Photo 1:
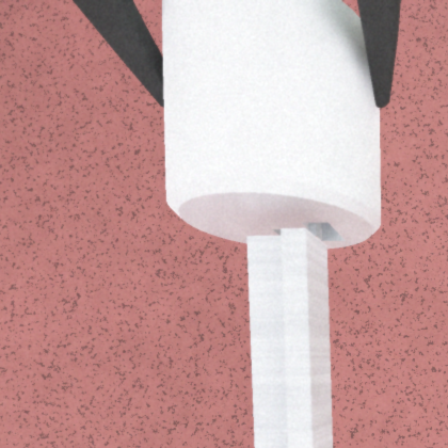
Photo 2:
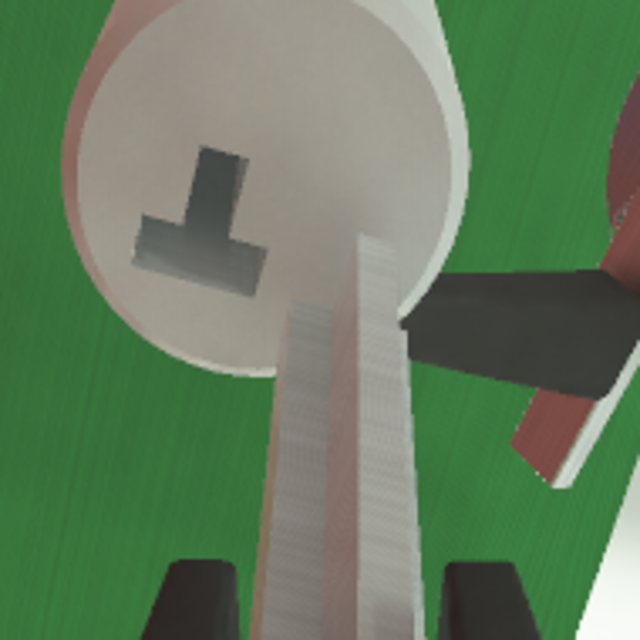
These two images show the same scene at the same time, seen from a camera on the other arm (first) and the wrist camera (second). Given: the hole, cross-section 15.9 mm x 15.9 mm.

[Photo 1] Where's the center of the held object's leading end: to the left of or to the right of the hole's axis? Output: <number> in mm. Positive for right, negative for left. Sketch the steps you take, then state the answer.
Tip at (284, 238), hole at (306, 232)
Gap along the axis ≈ 6.9 mm
Pushed straight in, it lands at (283, 206)
Its miss has a component of 22.7 px left
Scale that way ≈ 4.47 px/mm
Offset = 22.7 / 4.47 = 5.1 mm
=> -5.1

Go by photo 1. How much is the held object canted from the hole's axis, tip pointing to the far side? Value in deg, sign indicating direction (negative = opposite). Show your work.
If it were straight, the held object would be seen about 75° from end-on
It's seen about 76° from end-on
Its back end leans 76 - 75 = 1° to the far side, so its tip points to the near side
=> -1

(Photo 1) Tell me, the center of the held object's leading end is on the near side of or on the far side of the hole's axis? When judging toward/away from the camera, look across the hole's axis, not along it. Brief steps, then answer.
Photo 1: tip at (284, 238), hole at (306, 232)
Photo 2: tip at (355, 297), hole at (208, 219)
Let g be the gap along the axis, d the offset away from photo 1's camera, and s the offset to the right in photo 1
s ≈ -5.1 mm
In photo 1 it looks 1.6 mm out along the axis: 0.96 g + 0.28 d + 0.01 s = 1.6
In photo 2 it looks 18.7 mm across the axis (right is positive): -0.91 d - 0.42 s = 18.7
Solving: g = 7.0 mm, d = -18.2 mm
=> near side
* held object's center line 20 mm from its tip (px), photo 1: (287, 329)
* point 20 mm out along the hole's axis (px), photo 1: (308, 309)
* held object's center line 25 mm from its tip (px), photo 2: (355, 403)
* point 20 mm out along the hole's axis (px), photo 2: (196, 292)
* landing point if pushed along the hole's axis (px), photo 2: (354, 273)
